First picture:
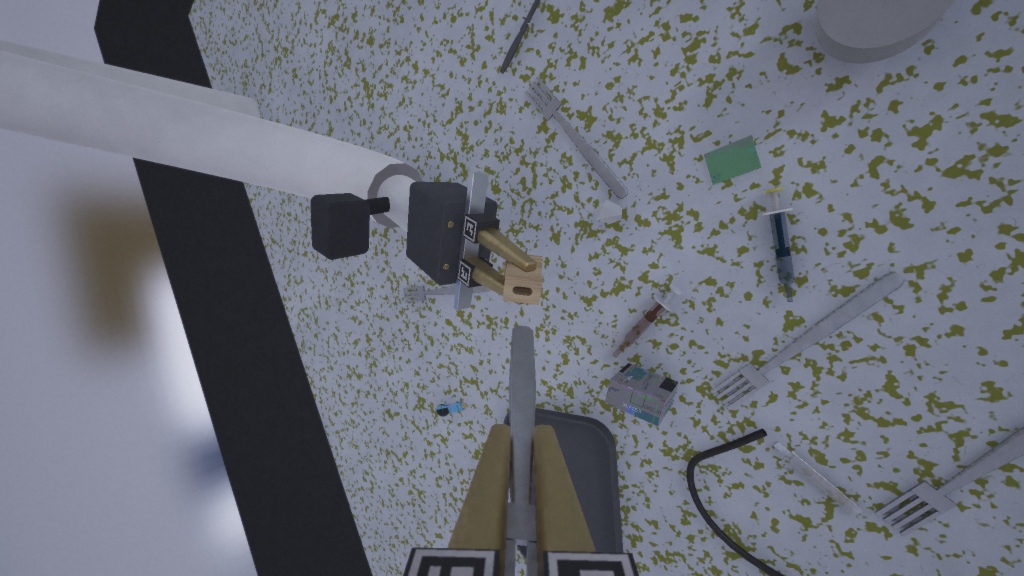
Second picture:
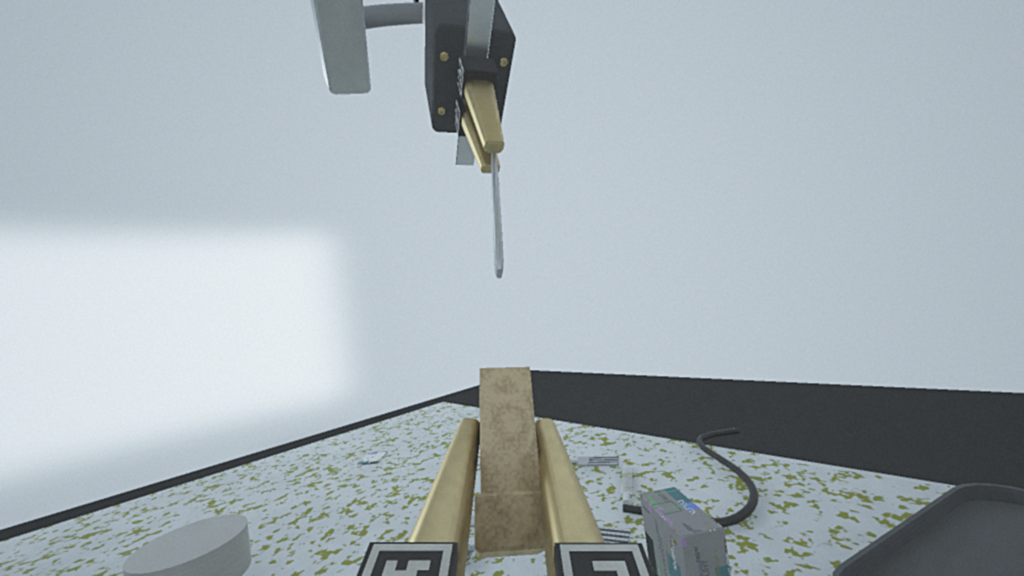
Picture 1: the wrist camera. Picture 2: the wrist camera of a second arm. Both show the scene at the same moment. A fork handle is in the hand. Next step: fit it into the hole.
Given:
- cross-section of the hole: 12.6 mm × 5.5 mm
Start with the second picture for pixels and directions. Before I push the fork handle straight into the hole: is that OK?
Yes. It's lined up and straight, so guide it straight in.
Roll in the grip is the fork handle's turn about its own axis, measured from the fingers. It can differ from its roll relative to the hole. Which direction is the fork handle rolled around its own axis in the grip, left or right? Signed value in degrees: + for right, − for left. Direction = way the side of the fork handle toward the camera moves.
-7
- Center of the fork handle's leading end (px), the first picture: (522,327)
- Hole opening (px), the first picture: (522,291)
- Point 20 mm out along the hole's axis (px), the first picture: (522,304)
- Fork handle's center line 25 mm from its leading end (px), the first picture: (522,353)
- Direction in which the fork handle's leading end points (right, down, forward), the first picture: [0.03, -0.37, 0.93]
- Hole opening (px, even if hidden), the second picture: (503,382)
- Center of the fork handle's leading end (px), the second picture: (499,273)
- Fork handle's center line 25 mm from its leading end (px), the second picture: (497,230)
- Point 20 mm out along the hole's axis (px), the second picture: (500,331)
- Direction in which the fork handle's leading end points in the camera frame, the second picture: [0.06, 0.80, -0.60]
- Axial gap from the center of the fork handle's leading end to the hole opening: 48 mm
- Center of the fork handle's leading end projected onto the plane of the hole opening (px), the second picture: (504,382)
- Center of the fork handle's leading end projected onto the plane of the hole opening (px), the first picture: (523,292)
